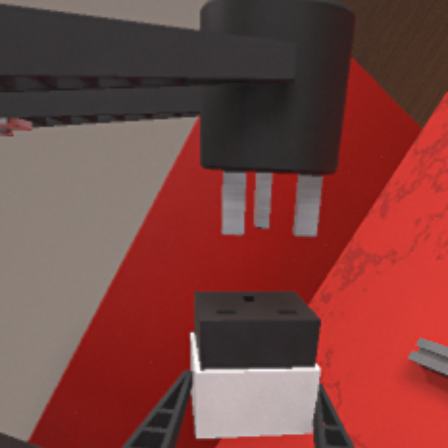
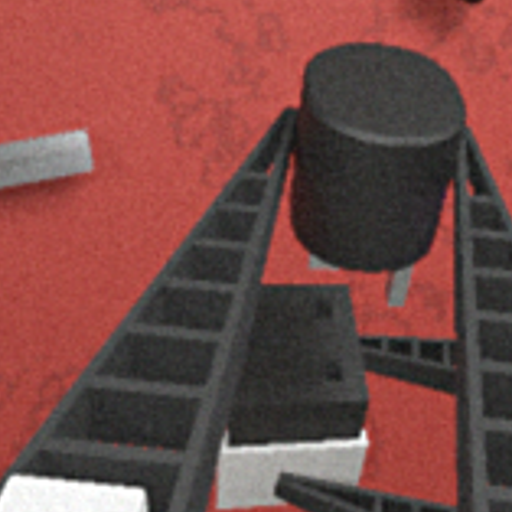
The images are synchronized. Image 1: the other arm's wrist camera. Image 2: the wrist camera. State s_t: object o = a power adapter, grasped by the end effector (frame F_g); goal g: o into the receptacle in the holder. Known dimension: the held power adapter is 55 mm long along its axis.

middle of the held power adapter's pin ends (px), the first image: [264, 230]
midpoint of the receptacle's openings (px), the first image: [253, 304]
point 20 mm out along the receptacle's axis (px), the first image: [256, 249]
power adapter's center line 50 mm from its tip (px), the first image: [275, 38]
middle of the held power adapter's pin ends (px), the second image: [351, 266]
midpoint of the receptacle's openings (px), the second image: [294, 338]
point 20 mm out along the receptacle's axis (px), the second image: [301, 288]
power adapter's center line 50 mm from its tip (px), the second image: [381, 106]
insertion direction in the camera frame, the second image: [-0.15, 0.81, 0.57]
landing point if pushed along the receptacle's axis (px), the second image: [338, 337]
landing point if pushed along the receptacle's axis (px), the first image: [258, 315]
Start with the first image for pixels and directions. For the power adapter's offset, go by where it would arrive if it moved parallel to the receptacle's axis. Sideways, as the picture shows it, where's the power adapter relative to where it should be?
Too far right
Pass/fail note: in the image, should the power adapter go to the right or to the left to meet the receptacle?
To the left
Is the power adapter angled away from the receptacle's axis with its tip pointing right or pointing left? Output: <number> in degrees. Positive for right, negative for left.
0
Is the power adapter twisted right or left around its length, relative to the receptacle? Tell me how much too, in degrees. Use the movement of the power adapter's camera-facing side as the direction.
left, 2°
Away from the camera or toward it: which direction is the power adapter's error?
Toward the camera.
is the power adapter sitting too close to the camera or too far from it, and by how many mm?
too close to the camera, 12.1 mm
